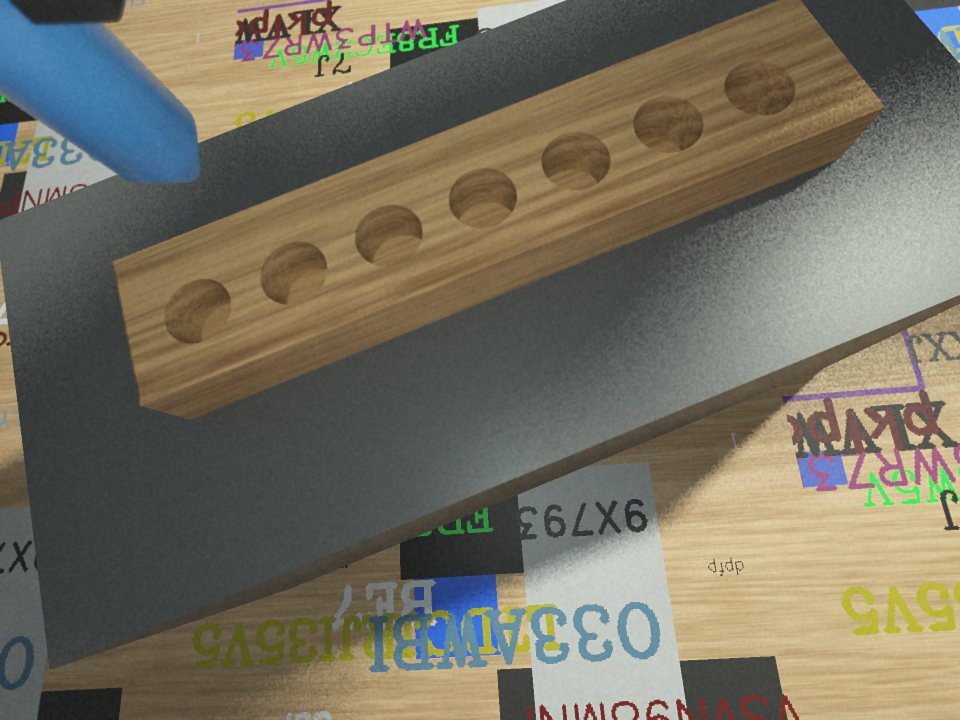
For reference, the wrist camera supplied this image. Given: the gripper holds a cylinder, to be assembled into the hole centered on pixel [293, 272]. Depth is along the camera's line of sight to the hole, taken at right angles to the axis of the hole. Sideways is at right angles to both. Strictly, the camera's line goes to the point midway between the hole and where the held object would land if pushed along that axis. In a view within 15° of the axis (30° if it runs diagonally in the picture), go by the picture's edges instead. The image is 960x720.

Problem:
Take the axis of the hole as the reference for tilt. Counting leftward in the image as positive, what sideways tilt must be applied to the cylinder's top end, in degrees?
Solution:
-4°
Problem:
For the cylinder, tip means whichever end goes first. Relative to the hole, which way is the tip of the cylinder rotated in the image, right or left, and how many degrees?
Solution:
Right, 4 degrees
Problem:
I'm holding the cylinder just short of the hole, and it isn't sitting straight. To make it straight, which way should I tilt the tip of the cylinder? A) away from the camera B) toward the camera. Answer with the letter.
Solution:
B
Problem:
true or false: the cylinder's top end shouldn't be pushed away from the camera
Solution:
false
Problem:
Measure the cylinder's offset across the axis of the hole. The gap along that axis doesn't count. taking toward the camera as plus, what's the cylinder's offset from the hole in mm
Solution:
-7 mm
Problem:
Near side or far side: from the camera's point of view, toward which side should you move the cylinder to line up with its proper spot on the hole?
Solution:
Near side
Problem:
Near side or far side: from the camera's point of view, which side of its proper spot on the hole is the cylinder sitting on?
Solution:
Far side
